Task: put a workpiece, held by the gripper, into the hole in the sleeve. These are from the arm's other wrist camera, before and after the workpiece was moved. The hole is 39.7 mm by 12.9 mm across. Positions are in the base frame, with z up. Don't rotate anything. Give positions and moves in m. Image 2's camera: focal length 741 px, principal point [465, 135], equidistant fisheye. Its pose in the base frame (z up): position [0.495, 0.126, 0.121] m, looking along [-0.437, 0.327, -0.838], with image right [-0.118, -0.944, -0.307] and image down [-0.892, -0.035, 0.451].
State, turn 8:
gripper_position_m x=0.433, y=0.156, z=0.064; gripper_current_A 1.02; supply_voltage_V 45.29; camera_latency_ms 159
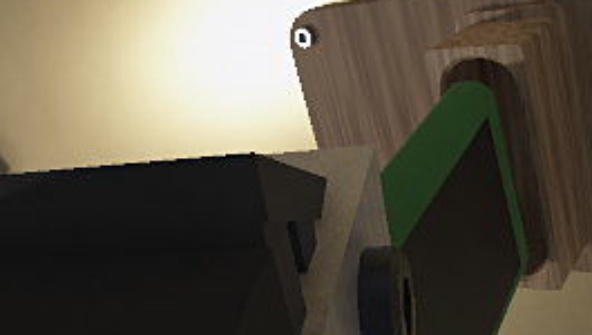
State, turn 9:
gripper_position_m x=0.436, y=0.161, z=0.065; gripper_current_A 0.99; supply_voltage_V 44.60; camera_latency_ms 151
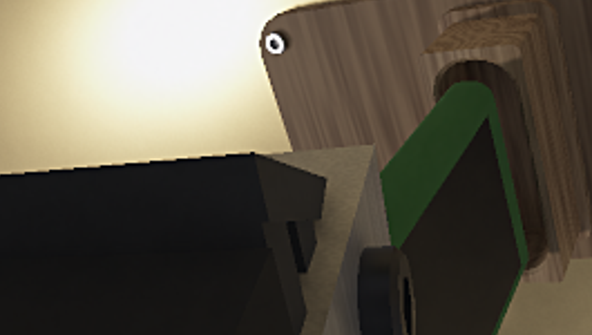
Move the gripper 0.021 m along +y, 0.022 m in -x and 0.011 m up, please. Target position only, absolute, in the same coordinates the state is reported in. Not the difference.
x=0.414, y=0.182, z=0.076

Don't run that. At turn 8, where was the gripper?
x=0.433, y=0.156, z=0.064
